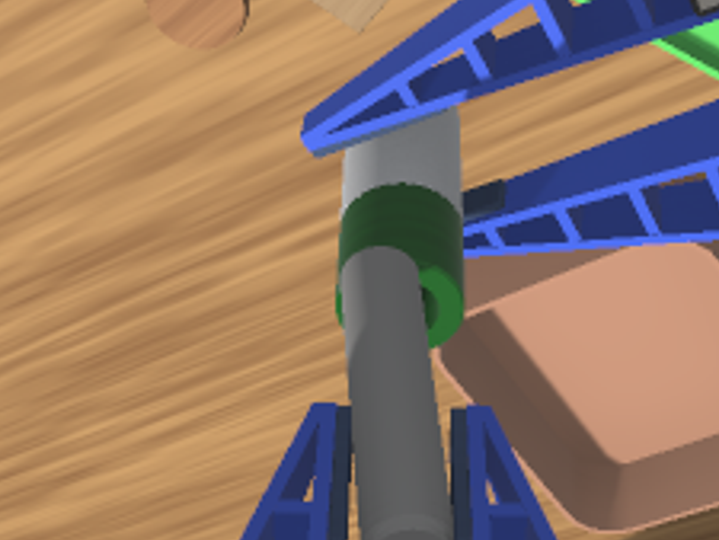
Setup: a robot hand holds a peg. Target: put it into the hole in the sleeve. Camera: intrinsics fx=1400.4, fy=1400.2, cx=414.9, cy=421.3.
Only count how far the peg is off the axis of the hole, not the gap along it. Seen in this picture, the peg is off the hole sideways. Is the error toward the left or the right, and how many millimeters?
Toward the left, 3 mm

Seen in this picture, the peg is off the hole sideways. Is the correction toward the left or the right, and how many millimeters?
Toward the right, 3 mm

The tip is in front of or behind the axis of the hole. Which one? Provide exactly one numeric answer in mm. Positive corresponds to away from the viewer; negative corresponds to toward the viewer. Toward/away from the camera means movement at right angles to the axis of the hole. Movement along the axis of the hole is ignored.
-10

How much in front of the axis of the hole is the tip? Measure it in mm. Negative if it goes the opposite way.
10

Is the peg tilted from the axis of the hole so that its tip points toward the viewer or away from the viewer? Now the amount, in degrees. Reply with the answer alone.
4 deg away

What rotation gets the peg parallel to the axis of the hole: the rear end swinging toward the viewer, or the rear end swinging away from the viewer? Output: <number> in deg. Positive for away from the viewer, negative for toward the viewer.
4

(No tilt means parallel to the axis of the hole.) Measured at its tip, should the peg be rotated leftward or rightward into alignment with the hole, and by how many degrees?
Rightward, 5°

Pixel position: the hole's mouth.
[400, 310]

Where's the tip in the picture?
[378, 273]

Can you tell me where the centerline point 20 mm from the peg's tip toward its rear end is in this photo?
[390, 379]

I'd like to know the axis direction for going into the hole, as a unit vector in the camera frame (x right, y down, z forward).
[0.00, -0.73, 0.68]

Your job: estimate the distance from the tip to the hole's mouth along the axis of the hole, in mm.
4

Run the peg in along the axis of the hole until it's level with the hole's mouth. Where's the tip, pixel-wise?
[379, 252]
